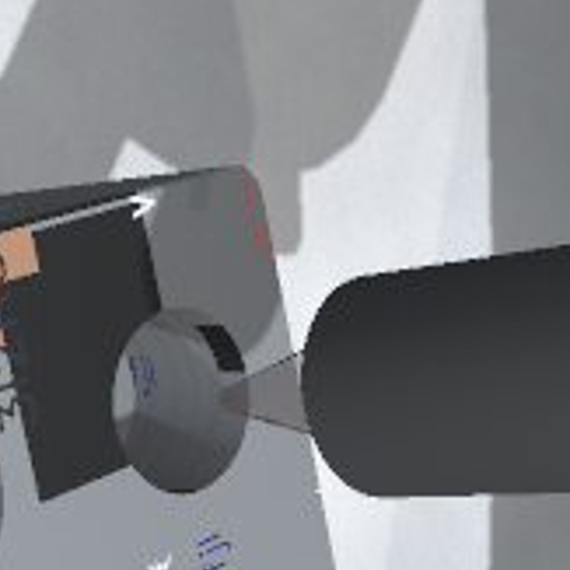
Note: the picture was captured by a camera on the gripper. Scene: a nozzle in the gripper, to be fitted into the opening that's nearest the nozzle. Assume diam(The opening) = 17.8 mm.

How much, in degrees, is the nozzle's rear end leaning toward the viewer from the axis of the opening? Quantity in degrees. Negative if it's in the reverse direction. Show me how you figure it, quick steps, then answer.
Tip at x=229, y=399
30 mm back along its center line: x=494, y=375
If it were straight, that would be at x=501, y=402
The difference has a component of 6.2 px toward the viewer
At about 7.77 px/mm, that's 6.2 / 7.77 = 0.8 mm
Its rear end leans asin(0.8 / 30) = 2° that way, so its tip points away from the viewer
Answer: +2
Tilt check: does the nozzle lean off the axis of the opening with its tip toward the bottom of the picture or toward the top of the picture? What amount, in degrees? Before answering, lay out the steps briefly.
Tip at x=229, y=399
30 mm back along its center line: x=494, y=375
If it were straight, that would be at x=501, y=402
The difference has a component of 26.3 px toward the top of the picture
At about 12.93 px/mm, that's 26.3 / 12.93 = 2.0 mm
Its rear end leans asin(2.0 / 30) = 4° that way, so its tip points toward the bottom of the picture
Answer: down, 4 deg
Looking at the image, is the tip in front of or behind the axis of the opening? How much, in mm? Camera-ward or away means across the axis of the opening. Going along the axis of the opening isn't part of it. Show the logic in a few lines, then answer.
Tip at x=229, y=399, opening at x=184, y=400
Gap along the axis ≈ 9.2 mm
Pushed straight in, it lands at x=160, y=398
Its miss has a component of 23.9 px toward the viewer
Scale that way ≈ 7.77 px/mm
Offset = 23.9 / 7.77 = 3.1 mm
Answer: in front, 3.1 mm
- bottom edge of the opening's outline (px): x=182, y=494
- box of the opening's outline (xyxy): [113, 307, 249, 494]
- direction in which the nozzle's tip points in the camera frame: [-0.68, 0.10, 0.73]
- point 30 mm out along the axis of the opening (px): x=433, y=403
